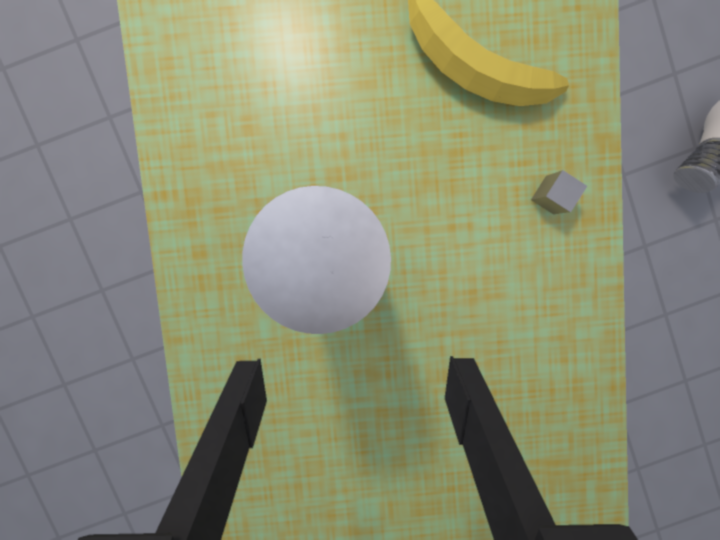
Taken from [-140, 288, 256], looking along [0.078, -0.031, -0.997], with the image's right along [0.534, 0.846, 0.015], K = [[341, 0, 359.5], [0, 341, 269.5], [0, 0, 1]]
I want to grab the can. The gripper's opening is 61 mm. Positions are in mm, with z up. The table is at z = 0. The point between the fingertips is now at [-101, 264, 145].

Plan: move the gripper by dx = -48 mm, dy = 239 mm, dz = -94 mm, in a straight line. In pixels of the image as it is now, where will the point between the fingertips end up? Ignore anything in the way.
[660, 29]

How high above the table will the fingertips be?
51 mm

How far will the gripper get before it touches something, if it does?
About 27 mm
